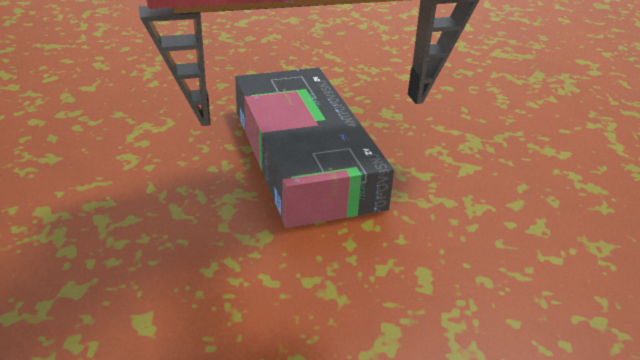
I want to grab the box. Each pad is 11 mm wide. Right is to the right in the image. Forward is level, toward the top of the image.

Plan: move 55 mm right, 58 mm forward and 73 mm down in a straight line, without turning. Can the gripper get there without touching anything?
No
